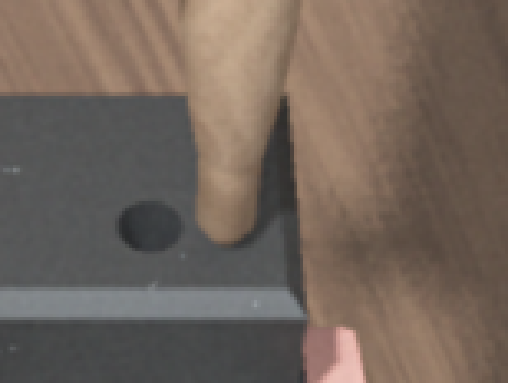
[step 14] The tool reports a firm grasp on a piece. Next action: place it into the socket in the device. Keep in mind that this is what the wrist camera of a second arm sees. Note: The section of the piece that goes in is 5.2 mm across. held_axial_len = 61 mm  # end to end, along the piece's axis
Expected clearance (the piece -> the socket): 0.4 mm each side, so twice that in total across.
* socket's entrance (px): (150, 226)
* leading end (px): (224, 235)
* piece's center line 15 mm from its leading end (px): (232, 120)
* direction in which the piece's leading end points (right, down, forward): [0.01, 0.62, 0.78]

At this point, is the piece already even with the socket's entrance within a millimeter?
yes
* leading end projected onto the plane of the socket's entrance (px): (224, 236)
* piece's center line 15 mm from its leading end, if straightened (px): (233, 120)

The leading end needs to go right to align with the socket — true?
no

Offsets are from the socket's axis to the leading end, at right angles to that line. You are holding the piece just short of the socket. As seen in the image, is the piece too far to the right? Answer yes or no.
Yes
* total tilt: 0.6°
